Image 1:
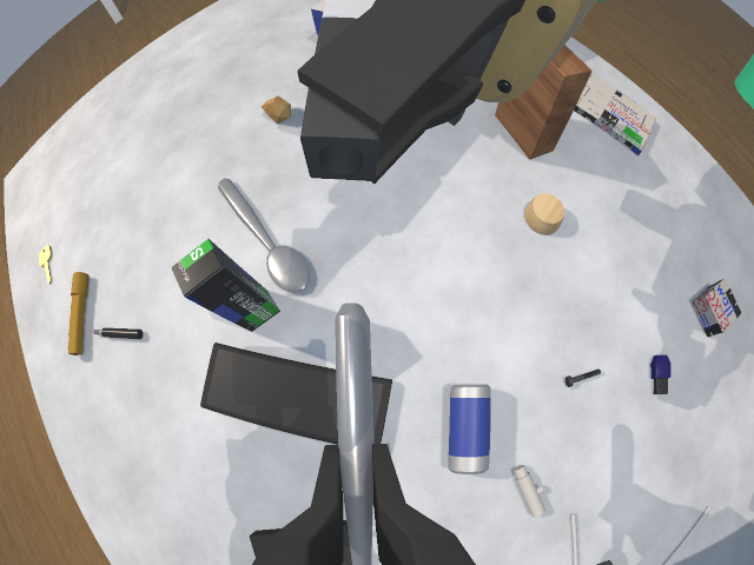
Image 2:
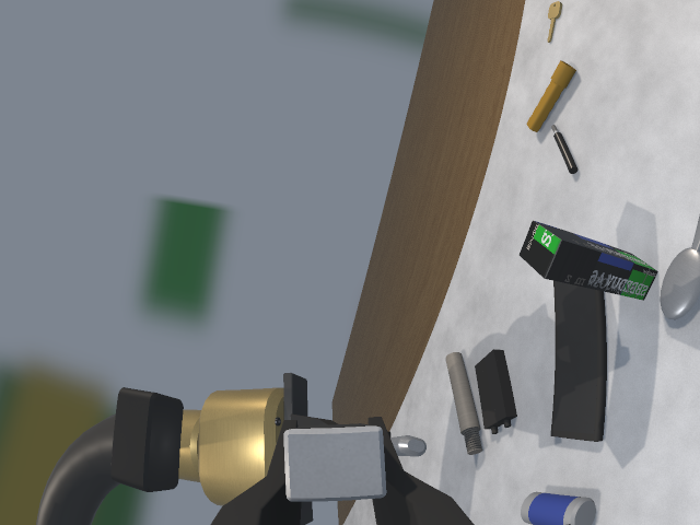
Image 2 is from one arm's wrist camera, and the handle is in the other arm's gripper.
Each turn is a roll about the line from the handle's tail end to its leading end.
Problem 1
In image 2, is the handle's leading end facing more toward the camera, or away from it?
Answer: toward

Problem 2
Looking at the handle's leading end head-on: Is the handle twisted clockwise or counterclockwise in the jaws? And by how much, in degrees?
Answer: clockwise, 22 deg

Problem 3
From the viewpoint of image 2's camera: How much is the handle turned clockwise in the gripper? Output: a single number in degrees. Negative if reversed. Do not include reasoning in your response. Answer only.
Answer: 22

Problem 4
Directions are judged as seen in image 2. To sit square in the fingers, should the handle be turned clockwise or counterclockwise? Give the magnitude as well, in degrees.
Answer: counterclockwise, 22 deg

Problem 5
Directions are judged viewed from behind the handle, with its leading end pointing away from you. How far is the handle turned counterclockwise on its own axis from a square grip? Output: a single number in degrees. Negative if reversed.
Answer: 22
